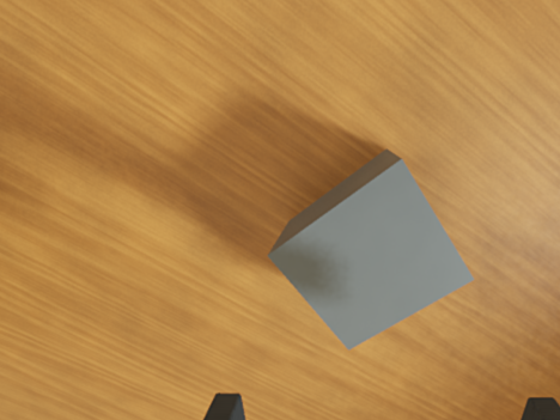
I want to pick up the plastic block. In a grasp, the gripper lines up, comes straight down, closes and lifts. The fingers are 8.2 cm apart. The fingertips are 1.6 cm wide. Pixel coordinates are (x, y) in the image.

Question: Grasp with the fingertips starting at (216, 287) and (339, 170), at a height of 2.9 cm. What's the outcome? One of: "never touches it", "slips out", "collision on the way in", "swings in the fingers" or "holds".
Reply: collision on the way in
